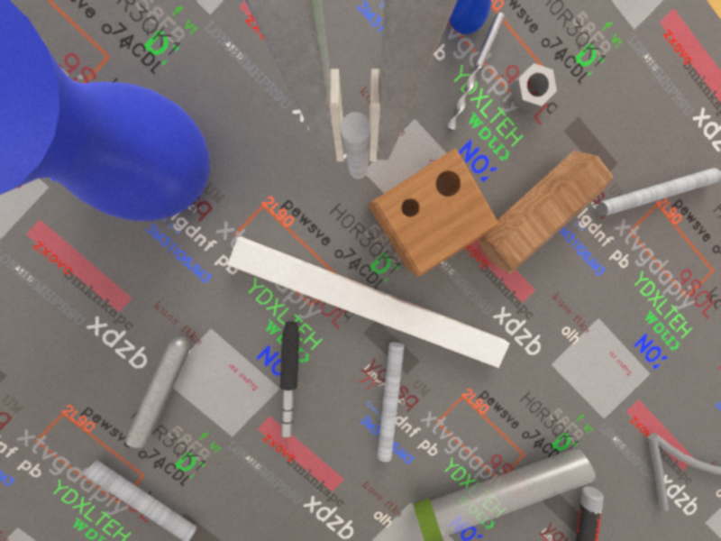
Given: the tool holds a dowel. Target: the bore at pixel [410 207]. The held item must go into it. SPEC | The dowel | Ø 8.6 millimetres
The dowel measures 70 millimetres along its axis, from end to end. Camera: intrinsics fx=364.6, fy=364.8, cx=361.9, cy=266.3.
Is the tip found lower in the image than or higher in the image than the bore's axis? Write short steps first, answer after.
Tip at x=358, y=169, bore at x=410, y=207
Gap along the axis ≈ 1.4 mm
Pushed straight in, it lands at x=358, y=170
Its miss has a component of 37.3 px toward the top of the picture
Scale that way ≈ 2.1 px/mm
Offset = 37.3 / 2.1 = 17.8 mm
Final answer: higher

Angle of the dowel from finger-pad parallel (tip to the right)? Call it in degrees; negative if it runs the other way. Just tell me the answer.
0

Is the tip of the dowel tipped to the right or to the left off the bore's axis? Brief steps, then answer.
Tip at x=358, y=169
50 mm back along its center line: x=356, y=144
If it were straight, that would be at x=367, y=148
The difference has a component of 11.0 px to the left
At about 2.94 px/mm, that's 11.0 / 2.94 = 3.7 mm
Its tail end leans asin(3.7 / 50) = 4° that way, so its tip points to the right
Final answer: right

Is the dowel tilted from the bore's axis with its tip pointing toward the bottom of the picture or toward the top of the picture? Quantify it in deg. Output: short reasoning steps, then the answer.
Tip at x=358, y=169
50 mm back along its center line: x=356, y=144
If it were straight, that would be at x=367, y=148
The difference has a component of 3.9 px toward the top of the picture
At about 3.05 px/mm, that's 3.9 / 3.05 = 1.3 mm
Its tail end leans asin(1.3 / 50) = 1° that way, so its tip points toward the bottom of the picture
Final answer: 1° down

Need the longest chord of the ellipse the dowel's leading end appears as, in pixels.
18

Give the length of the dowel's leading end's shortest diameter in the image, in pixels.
18

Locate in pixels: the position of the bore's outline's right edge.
x=419, y=207

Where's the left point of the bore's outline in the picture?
x=401, y=207

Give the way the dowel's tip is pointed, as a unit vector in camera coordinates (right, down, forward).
[0.00, -0.09, 1.00]

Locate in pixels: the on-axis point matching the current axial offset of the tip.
x=411, y=207
